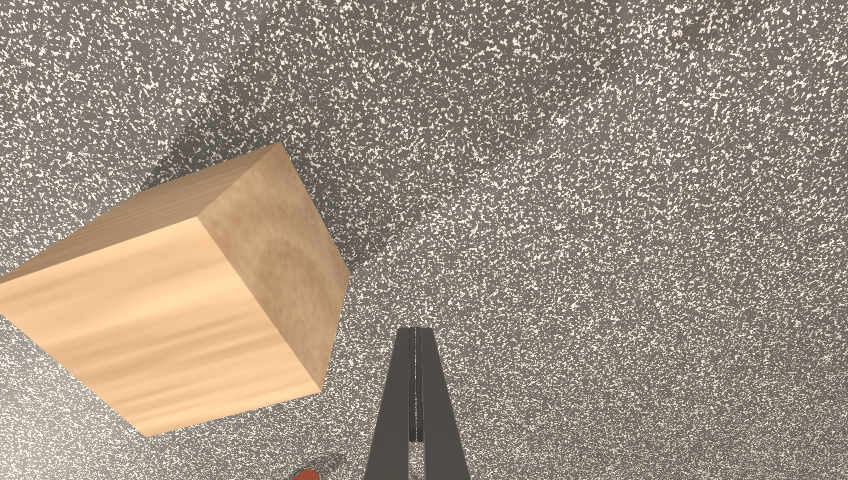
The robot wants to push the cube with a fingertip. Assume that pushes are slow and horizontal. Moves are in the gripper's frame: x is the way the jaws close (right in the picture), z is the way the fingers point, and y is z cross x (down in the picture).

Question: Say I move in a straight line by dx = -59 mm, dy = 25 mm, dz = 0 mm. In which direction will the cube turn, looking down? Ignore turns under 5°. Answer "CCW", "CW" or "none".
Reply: CW

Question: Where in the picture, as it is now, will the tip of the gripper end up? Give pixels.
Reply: (241, 391)

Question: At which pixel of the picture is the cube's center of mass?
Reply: (217, 280)
